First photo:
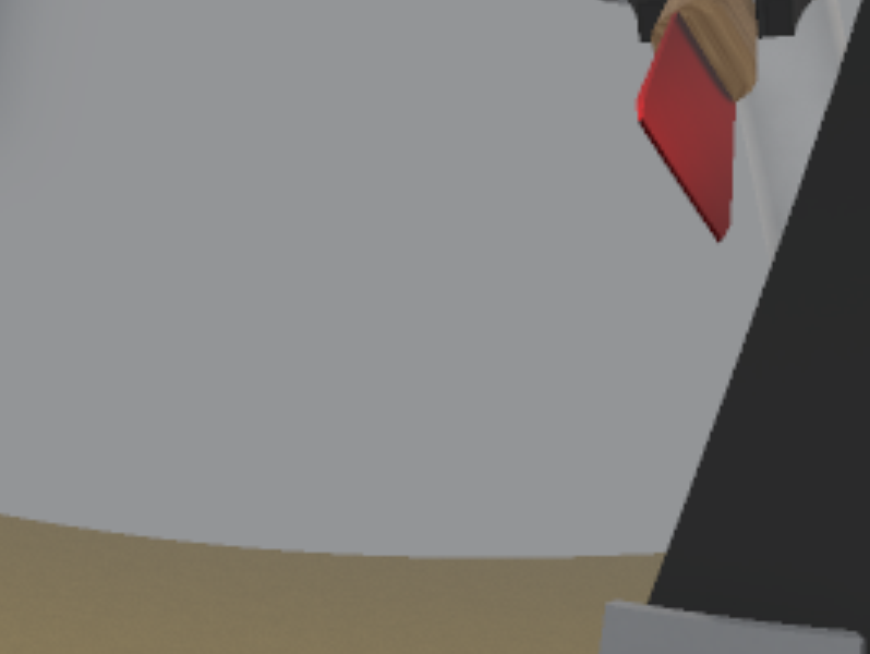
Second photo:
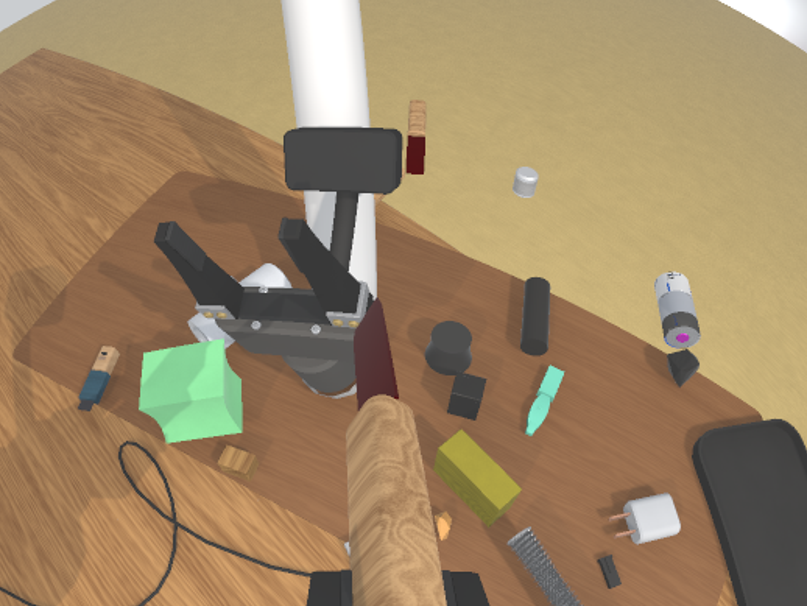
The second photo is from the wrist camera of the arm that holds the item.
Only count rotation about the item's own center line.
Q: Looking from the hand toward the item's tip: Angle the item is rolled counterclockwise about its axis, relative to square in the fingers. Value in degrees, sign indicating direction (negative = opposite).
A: -27
